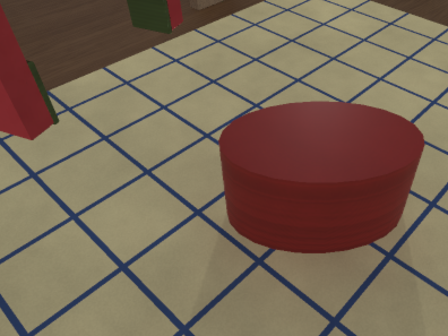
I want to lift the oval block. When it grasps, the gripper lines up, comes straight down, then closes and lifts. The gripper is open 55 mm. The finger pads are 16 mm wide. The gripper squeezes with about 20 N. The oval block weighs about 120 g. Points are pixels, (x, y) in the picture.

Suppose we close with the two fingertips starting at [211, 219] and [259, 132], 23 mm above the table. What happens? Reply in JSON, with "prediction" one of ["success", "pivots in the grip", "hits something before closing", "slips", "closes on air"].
{"prediction": "slips"}
